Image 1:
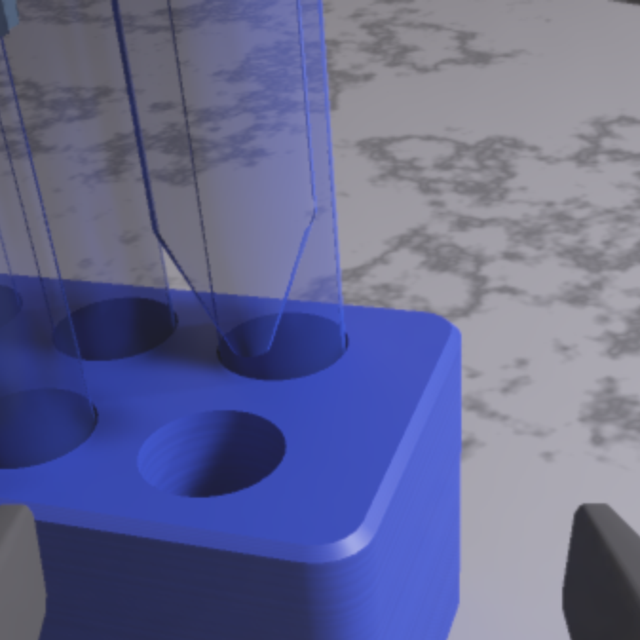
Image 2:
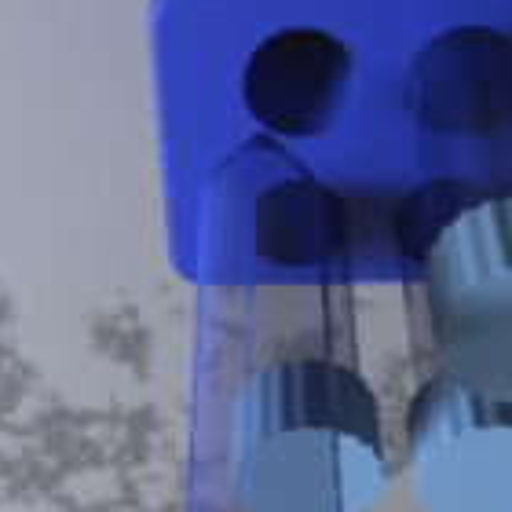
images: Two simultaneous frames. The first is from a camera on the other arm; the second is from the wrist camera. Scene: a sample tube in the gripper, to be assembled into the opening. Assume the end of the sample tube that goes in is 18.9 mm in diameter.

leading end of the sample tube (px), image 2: (261, 145)
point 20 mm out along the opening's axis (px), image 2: (303, 148)
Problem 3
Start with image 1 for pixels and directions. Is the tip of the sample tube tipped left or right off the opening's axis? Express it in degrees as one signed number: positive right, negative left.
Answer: 0.0
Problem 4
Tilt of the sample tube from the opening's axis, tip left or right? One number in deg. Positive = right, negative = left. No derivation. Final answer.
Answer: 0.0
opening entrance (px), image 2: (300, 84)
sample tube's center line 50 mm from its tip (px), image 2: (262, 345)
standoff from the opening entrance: 15.3 mm
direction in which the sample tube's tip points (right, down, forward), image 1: [0.08, 0.75, 0.66]
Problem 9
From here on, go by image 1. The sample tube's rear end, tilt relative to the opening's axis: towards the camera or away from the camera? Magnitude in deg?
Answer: 0.0°
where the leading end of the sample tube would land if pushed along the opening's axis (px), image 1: (264, 448)
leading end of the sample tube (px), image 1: (251, 347)
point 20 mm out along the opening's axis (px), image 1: (189, 316)
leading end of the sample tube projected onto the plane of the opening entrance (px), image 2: (261, 97)
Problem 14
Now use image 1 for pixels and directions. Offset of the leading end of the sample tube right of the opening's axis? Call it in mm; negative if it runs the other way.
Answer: 7.0
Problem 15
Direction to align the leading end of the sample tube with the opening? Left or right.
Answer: left
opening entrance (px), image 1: (211, 451)
